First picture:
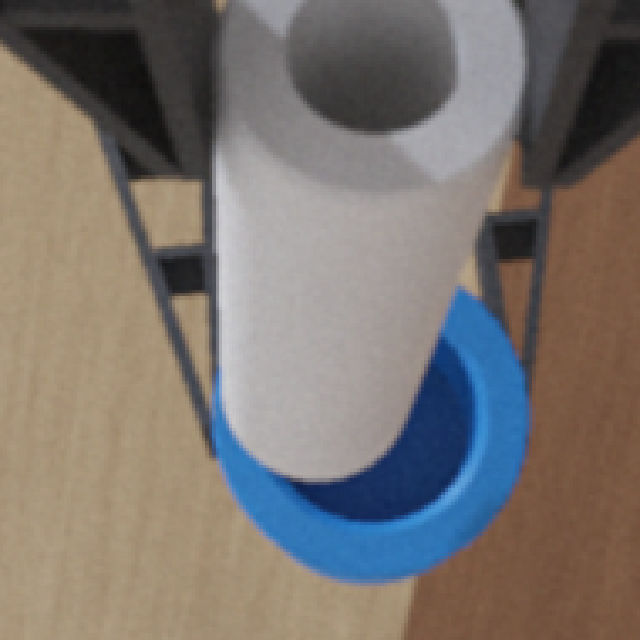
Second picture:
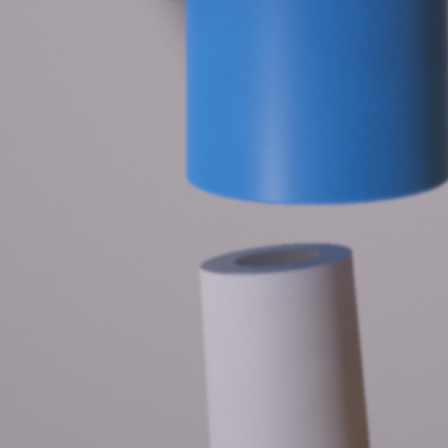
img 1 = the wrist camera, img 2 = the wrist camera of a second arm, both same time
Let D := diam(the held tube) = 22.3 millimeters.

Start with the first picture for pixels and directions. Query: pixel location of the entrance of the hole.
(371, 412)
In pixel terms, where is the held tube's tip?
(316, 386)
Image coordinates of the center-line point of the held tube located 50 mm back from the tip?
(341, 242)
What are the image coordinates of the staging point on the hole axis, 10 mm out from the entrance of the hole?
(372, 402)
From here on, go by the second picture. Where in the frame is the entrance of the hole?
(319, 173)
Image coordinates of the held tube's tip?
(276, 257)
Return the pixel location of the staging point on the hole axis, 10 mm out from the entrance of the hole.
(319, 241)
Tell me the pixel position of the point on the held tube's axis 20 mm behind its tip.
(287, 404)
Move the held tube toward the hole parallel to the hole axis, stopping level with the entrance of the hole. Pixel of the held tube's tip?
(276, 177)
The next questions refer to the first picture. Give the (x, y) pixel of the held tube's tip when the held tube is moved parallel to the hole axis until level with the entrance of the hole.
(318, 398)
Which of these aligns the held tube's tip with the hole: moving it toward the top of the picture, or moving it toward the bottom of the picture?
Down
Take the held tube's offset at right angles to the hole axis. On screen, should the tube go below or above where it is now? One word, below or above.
below
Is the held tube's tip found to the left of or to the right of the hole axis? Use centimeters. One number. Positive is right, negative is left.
-0.7
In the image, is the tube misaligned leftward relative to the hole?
Yes
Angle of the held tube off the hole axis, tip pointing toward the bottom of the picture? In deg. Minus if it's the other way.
7
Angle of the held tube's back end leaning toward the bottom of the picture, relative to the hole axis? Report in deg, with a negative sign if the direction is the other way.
-7
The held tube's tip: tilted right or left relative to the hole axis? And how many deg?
Left, 4 degrees
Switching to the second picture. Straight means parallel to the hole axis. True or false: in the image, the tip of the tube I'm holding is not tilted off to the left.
False
